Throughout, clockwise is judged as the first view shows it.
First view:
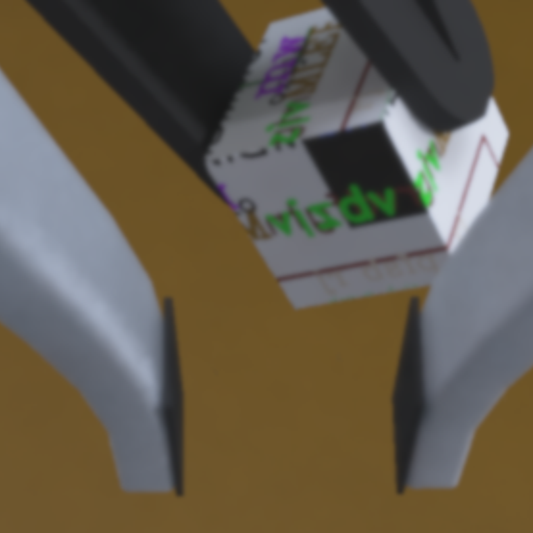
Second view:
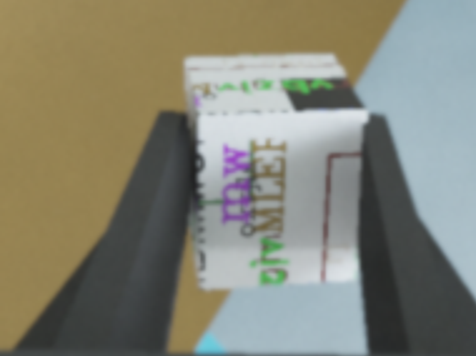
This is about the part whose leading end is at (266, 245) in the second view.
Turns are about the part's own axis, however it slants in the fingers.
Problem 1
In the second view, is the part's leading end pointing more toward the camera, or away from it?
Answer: away

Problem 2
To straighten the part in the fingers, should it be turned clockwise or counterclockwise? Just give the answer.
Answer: counterclockwise

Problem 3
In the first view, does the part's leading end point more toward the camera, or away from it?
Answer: toward
